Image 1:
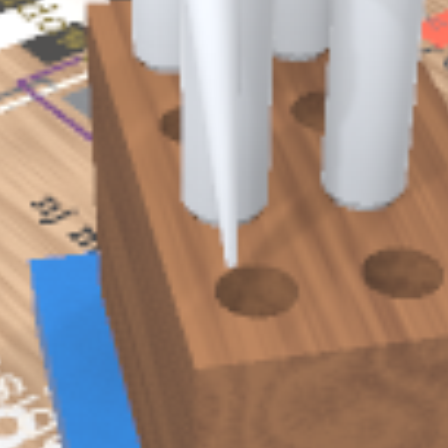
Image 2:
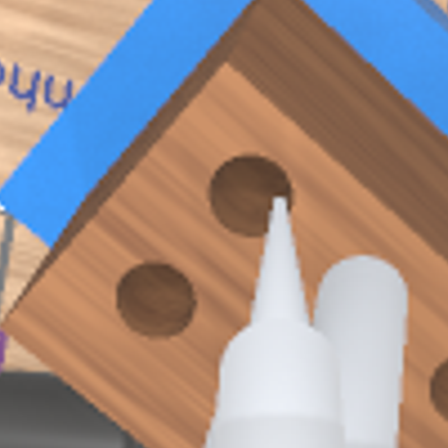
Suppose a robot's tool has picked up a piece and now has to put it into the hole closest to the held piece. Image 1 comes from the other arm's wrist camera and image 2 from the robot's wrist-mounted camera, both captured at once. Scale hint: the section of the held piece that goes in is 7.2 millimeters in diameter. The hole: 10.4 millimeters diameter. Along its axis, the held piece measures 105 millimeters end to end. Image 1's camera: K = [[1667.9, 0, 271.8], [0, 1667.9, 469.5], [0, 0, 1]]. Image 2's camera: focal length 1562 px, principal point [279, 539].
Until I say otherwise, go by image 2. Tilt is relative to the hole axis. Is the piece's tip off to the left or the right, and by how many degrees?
The left, 6°
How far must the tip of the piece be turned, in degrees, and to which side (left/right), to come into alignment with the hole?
6 degrees, right
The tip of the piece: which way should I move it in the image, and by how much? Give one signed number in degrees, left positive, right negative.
-6°
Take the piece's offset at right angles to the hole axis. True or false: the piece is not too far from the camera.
True
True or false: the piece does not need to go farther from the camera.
False
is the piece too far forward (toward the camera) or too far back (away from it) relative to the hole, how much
too far forward, 1.3 mm
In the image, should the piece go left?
Yes
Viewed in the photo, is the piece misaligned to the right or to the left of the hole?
Right
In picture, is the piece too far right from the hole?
Yes
